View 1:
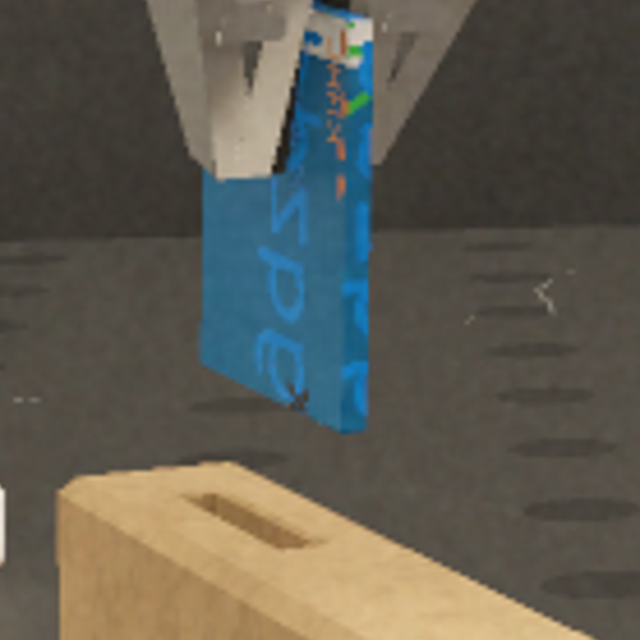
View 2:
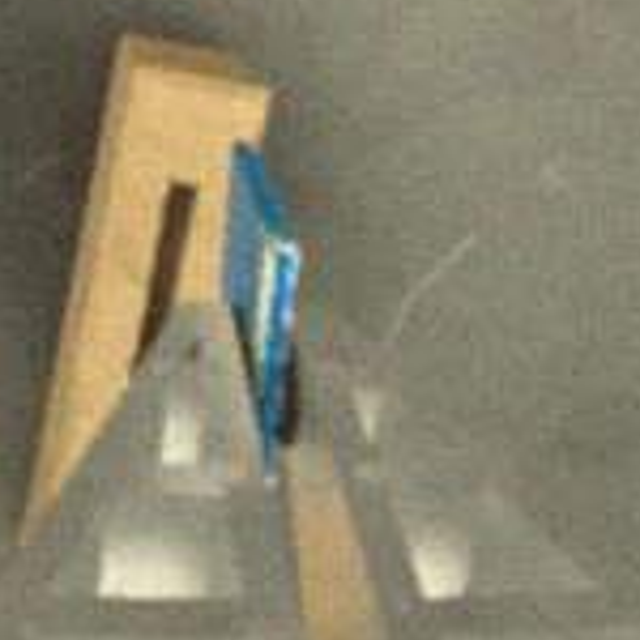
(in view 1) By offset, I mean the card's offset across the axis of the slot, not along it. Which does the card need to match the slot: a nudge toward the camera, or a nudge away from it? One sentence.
It needs a nudge toward the camera.
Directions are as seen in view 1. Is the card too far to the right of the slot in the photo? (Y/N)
Y
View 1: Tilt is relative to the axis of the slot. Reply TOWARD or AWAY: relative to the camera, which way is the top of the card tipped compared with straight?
TOWARD
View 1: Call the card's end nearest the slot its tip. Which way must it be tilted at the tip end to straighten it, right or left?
right
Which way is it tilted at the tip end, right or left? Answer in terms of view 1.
left
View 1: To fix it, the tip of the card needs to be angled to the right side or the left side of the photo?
It needs to be angled to the right side.
